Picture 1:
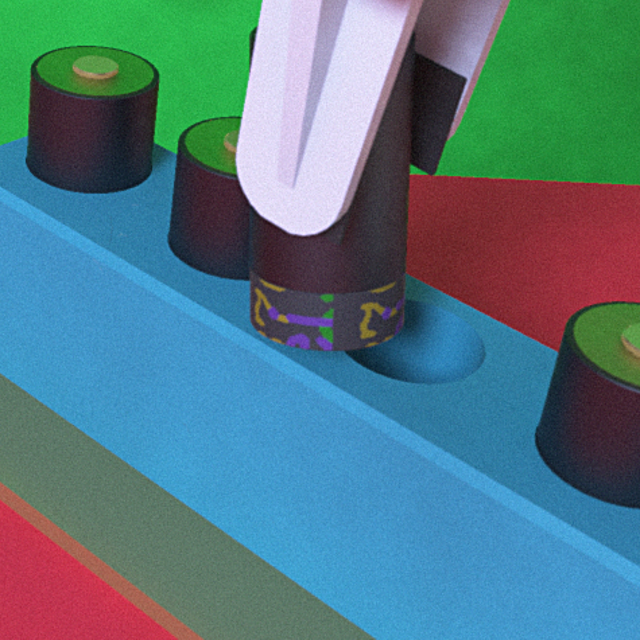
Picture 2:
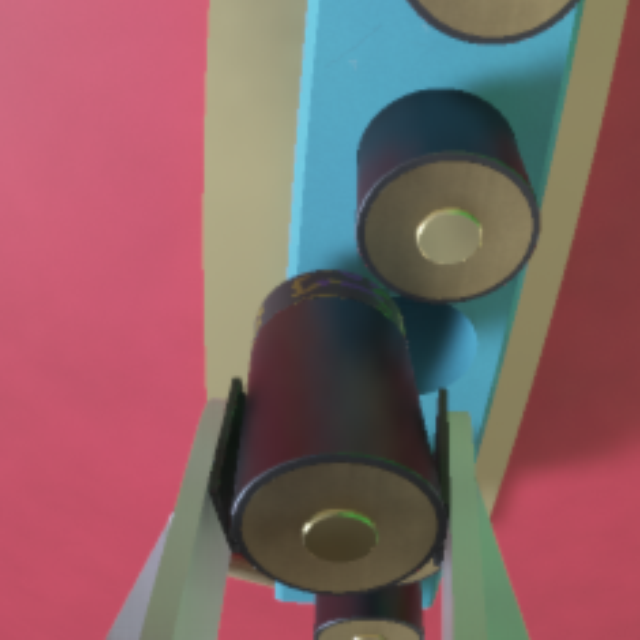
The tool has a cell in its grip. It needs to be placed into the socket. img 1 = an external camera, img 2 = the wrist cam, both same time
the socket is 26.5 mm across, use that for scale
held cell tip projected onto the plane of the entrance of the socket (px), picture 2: [330, 311]
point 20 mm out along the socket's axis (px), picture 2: [412, 425]
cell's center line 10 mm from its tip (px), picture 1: [327, 265]

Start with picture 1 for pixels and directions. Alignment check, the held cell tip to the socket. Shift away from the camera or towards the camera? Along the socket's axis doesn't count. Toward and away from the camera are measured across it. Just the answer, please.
away
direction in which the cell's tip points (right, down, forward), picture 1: [0.03, 0.93, 0.36]
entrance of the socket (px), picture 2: [407, 349]
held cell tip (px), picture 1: [326, 319]
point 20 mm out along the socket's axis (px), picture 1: [429, 241]

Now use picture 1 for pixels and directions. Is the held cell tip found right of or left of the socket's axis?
left

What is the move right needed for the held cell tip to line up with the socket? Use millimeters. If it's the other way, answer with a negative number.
14.6
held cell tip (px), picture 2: [328, 333]
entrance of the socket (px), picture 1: [409, 339]
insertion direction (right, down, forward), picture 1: [-0.08, 0.86, 0.51]

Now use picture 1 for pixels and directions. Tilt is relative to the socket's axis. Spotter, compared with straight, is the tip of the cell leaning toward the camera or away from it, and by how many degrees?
Toward the camera, 8.1°

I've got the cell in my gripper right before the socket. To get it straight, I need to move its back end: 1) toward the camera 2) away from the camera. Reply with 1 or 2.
1

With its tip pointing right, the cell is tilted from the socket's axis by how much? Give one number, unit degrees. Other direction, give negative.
7.9

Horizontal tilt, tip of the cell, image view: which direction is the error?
Right
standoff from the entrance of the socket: 6.2 mm
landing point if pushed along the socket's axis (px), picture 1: [321, 349]

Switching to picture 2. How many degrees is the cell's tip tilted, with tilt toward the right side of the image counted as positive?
-3.7°
